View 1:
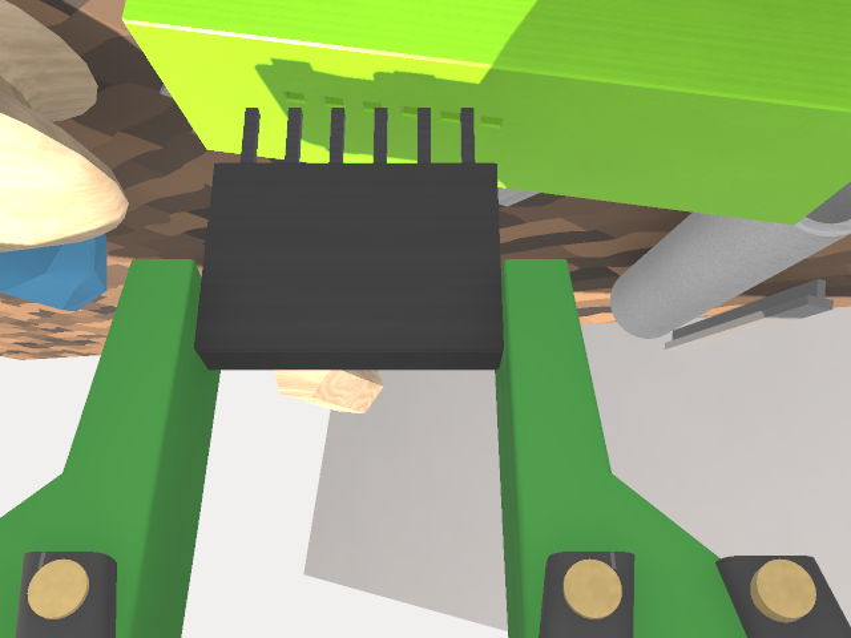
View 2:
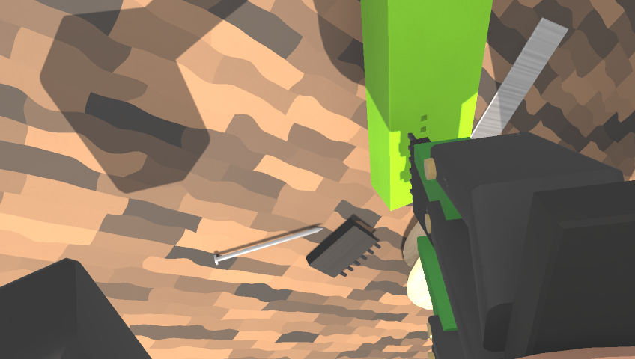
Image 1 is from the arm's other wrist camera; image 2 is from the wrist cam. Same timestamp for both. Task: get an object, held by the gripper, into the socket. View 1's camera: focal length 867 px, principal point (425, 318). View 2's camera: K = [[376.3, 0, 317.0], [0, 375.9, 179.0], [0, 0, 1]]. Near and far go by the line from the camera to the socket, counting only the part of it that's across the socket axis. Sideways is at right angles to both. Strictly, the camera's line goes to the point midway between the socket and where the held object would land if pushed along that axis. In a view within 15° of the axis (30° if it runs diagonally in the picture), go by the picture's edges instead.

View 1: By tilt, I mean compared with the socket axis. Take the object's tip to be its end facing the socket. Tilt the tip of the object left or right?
Right

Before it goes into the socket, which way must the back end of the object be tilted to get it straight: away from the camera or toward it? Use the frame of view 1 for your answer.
The back end must be tilted 12° away from the camera.

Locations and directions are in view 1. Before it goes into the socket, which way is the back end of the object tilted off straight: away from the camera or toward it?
The back end is tilted 12° toward the camera.

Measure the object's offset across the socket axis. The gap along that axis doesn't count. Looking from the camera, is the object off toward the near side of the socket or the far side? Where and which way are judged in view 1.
Near side

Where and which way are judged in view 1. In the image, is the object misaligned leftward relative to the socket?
Yes

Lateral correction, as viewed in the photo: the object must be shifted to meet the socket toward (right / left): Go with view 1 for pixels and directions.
Right
